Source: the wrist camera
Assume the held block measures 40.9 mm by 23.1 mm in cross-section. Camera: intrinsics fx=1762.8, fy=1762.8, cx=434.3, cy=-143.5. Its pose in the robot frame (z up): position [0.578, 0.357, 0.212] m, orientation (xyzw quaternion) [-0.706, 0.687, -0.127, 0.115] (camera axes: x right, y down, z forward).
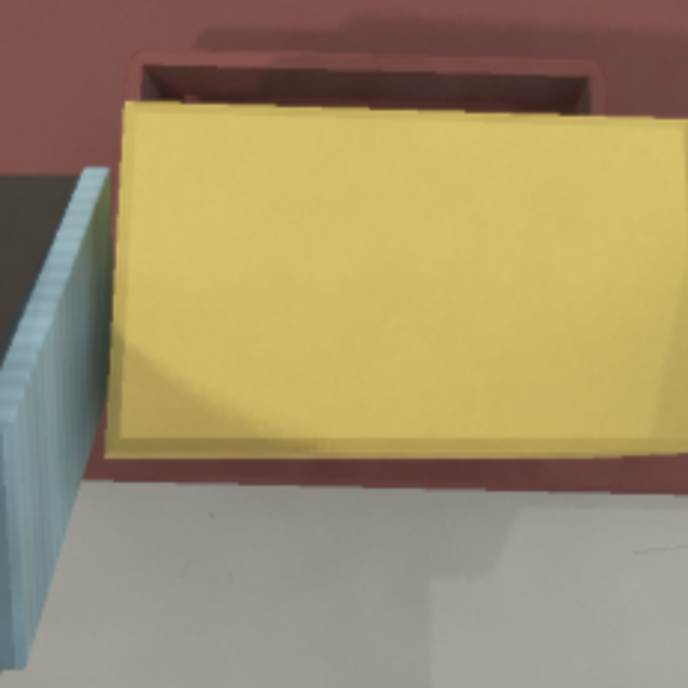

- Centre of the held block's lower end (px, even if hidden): (354, 316)
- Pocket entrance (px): (361, 203)
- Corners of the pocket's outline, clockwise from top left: (142, 64), (590, 76), (592, 348), (120, 337)
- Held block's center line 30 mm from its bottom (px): (410, 279)
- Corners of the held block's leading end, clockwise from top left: (130, 186), (571, 197), (579, 447), (116, 447)
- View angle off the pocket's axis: 9°
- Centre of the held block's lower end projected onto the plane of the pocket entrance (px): (356, 327)
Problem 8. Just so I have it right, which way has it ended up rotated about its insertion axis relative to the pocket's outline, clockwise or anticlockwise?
Anticlockwise
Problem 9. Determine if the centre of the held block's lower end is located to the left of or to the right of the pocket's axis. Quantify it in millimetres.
Left, 0.3 mm
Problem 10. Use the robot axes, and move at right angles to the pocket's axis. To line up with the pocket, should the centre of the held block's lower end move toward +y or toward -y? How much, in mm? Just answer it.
0.0 mm
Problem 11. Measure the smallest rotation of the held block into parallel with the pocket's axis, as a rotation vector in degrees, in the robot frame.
[-9, 0, 0]
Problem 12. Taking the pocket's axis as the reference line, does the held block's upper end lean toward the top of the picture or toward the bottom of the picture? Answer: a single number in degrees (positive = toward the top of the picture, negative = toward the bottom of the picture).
0
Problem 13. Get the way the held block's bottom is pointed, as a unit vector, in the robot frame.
[0.00, 0.15, -0.99]
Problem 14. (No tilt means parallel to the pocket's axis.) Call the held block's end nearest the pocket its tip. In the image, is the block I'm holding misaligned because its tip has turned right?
No
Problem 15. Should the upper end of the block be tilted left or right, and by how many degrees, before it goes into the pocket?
Left, 9 degrees
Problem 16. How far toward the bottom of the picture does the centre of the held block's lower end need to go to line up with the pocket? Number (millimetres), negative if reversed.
-11.4
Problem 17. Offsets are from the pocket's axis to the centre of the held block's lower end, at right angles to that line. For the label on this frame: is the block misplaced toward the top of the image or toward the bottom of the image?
Bottom
